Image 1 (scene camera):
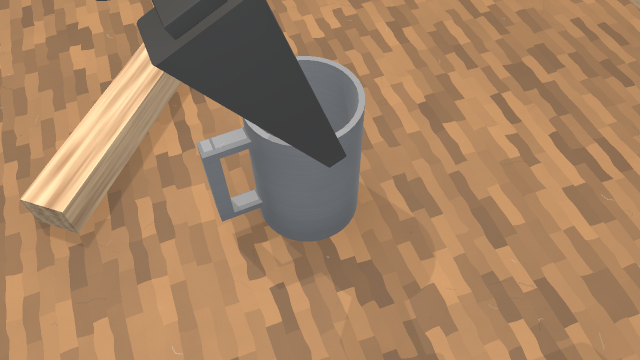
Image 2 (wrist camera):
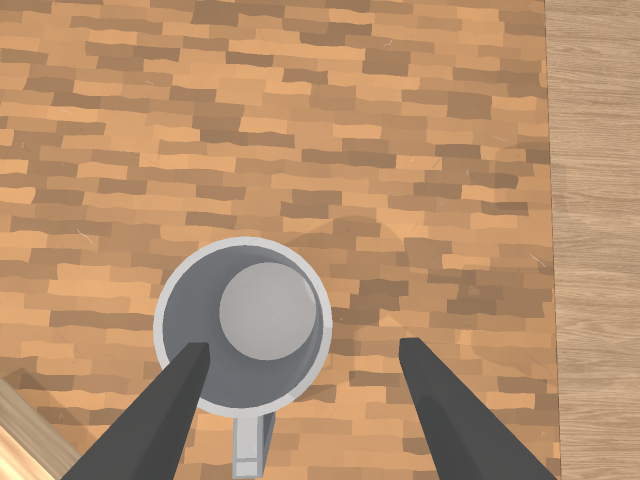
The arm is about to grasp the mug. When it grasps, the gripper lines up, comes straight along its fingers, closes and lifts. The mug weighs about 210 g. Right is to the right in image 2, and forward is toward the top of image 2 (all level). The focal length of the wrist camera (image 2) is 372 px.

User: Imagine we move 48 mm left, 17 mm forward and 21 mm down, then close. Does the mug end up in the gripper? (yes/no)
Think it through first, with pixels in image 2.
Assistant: Open fingertips: [100, 300] and [265, 297]
Their height above the table: 97 mm
Way in: clear.
The fingers overlap it by 5 mm from their tips.
Width at the pads: 6 mm
Once gripped, the pads press on it about 5° from head-on.
Weight: about 210 g
Center of mass: [260, 327]
The pads can hold that.
Answer: yes

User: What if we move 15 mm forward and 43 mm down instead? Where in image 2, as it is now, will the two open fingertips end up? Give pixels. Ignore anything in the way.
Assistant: [235, 302] and [374, 300]

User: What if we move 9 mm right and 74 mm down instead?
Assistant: [262, 328] and [381, 326]

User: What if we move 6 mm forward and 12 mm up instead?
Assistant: [200, 339] and [408, 335]

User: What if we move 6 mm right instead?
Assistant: [229, 351] and [417, 347]
